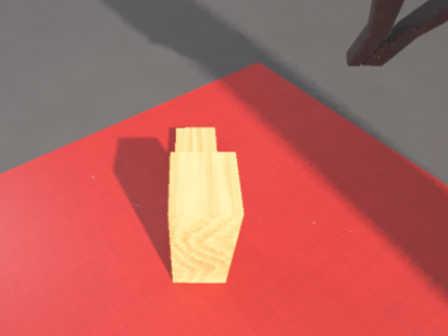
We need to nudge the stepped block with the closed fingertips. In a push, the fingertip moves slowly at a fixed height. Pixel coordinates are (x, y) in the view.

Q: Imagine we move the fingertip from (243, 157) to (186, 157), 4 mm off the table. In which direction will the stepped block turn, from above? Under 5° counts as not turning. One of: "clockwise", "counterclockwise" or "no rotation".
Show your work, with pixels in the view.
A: In the view, it goes mostly left.
The center of mass is at (199, 207). Projected to the push's height, it's at (197, 228).
The push's line passes above the center of mass.
Pushing left, above the center of mass, turns it counterclockwise.
Answer: counterclockwise
